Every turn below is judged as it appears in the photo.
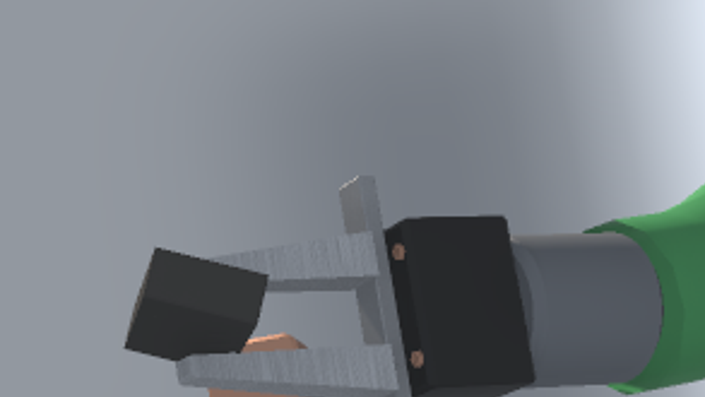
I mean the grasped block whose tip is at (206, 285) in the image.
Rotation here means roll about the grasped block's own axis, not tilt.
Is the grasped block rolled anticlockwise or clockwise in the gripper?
clockwise

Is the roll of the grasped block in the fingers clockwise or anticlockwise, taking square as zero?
clockwise
